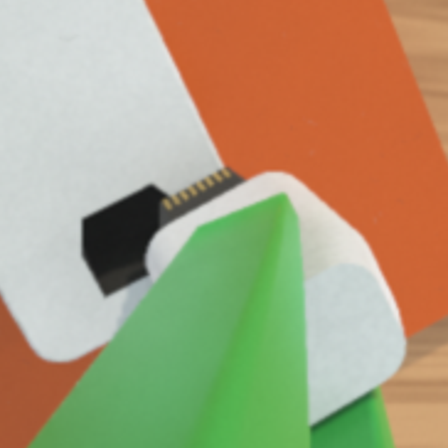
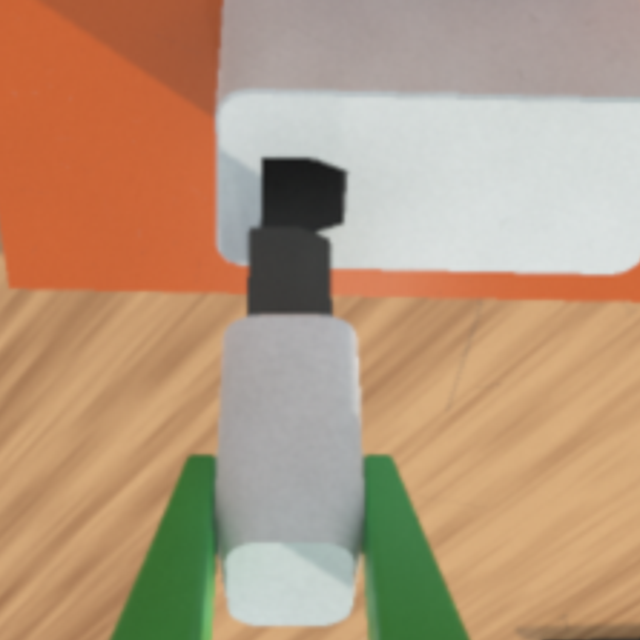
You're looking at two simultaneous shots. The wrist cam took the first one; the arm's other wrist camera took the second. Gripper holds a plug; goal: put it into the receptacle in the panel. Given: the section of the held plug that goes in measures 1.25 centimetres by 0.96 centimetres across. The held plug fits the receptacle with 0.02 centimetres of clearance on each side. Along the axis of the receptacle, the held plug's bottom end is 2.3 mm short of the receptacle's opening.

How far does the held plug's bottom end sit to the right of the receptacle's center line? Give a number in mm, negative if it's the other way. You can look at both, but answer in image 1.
9
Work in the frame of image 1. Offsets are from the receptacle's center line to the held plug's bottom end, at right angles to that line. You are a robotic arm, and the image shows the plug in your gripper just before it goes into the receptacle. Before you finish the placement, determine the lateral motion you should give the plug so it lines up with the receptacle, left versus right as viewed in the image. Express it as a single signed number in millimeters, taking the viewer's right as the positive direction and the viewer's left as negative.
-9 mm
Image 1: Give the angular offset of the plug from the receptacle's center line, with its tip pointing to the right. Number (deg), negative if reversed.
0
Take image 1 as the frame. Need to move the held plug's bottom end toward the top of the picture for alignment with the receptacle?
no
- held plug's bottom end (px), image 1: [211, 217]
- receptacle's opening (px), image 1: [135, 237]
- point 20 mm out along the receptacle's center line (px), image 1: [166, 294]
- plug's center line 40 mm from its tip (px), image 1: [309, 345]
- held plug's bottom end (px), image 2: [289, 261]
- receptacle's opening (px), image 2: [303, 197]
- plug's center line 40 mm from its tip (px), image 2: [289, 572]
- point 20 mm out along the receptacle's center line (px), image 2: [304, 333]
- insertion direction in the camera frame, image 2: [0.00, -0.62, 0.79]
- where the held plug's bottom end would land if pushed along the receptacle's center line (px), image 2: [289, 246]
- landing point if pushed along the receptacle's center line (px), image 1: [207, 212]
